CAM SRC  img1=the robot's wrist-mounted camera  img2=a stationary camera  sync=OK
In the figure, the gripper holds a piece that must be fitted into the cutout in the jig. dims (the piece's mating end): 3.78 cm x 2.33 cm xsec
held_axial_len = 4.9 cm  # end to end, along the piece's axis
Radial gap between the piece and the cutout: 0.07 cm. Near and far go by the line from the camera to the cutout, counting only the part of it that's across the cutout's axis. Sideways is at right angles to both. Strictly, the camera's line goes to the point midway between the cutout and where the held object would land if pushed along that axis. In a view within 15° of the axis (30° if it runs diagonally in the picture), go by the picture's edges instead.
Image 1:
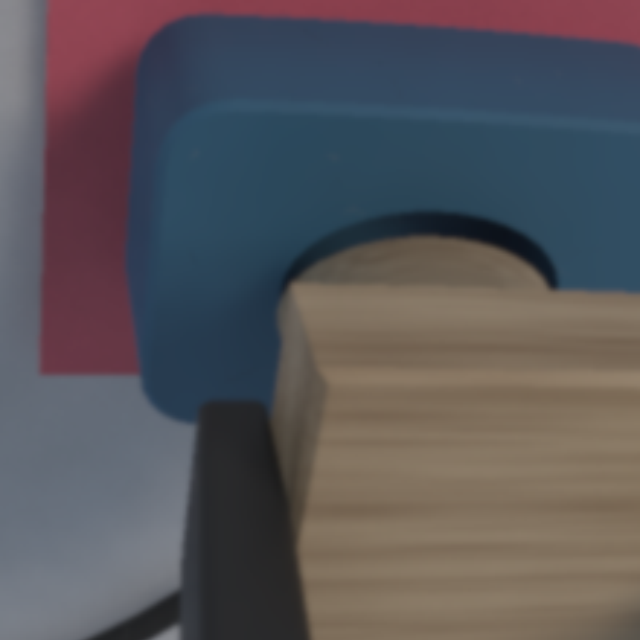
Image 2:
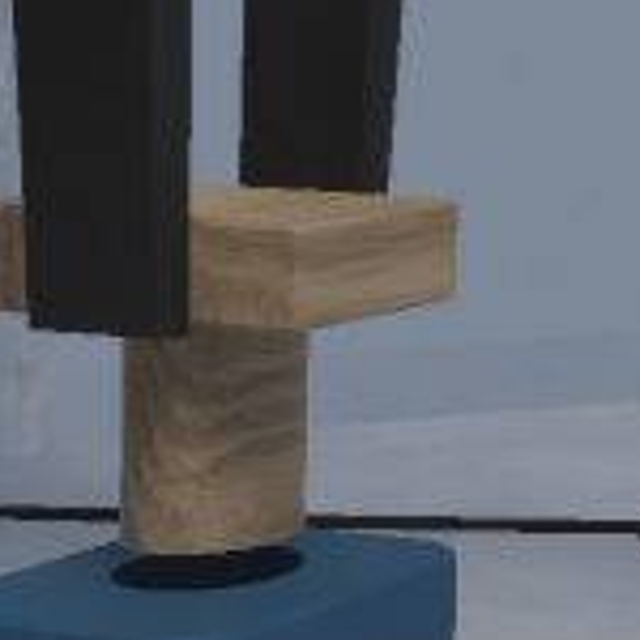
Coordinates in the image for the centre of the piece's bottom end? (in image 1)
[418, 314]
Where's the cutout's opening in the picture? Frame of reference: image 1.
[423, 291]
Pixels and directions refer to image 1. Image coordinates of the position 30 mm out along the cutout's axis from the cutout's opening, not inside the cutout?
[485, 434]
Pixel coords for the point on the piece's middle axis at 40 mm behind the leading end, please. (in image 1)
[504, 523]
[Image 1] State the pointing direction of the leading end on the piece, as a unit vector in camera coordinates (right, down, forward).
[0.00, -0.64, 0.77]
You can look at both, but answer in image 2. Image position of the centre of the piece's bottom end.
[213, 532]
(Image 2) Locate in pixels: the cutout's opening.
[209, 567]
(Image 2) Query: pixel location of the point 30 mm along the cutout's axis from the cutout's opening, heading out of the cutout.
[212, 365]
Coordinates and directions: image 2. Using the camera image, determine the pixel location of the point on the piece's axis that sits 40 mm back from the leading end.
[218, 263]
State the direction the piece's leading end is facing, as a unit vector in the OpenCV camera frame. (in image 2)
[-0.02, 1.00, 0.07]
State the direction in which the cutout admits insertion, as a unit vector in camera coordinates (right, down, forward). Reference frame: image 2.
[-0.02, 1.00, 0.07]
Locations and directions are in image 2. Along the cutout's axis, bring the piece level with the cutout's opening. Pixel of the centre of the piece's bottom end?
[213, 564]
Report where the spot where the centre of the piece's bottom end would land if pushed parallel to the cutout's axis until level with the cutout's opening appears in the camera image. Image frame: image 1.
[409, 293]
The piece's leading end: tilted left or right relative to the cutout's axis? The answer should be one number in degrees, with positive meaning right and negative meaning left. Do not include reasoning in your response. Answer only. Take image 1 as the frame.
0
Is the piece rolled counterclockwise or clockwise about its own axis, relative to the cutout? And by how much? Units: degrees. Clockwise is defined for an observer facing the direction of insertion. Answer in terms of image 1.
0°
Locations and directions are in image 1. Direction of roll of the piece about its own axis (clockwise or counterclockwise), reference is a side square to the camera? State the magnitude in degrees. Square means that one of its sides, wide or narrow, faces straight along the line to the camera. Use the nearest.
Clockwise, 29°
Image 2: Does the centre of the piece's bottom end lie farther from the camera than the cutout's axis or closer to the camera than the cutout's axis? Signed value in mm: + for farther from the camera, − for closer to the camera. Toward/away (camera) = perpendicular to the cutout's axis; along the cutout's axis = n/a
1.8
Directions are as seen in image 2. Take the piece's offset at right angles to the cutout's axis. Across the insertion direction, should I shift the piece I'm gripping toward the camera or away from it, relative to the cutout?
I should shift it toward the camera.
